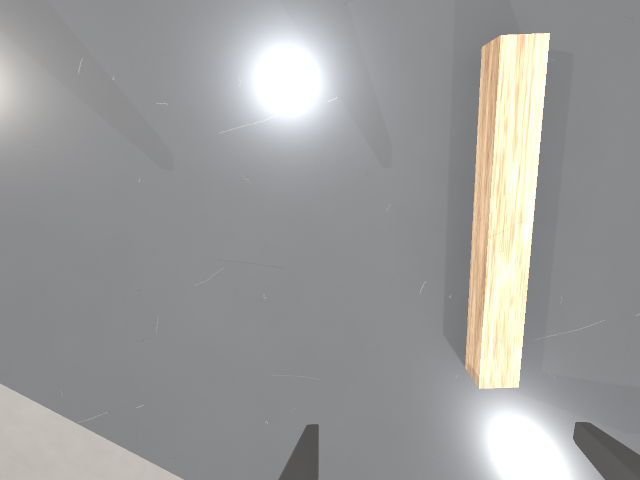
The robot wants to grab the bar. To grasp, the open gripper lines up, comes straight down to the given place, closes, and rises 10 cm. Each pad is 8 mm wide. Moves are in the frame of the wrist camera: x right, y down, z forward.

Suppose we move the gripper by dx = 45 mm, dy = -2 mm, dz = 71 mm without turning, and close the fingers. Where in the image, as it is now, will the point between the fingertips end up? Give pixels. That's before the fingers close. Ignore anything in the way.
(488, 361)

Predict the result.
It's held firmly, and lifts cleanly.

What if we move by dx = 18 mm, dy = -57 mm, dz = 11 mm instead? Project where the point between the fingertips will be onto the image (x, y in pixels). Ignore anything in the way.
(488, 260)

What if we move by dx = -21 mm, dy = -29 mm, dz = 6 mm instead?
(381, 340)

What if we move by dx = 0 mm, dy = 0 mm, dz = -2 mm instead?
(447, 434)

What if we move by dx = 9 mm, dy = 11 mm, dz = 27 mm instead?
(446, 427)

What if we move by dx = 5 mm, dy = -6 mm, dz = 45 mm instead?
(424, 370)

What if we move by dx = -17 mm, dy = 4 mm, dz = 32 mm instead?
(379, 404)

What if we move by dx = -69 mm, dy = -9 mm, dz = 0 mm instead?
(238, 406)
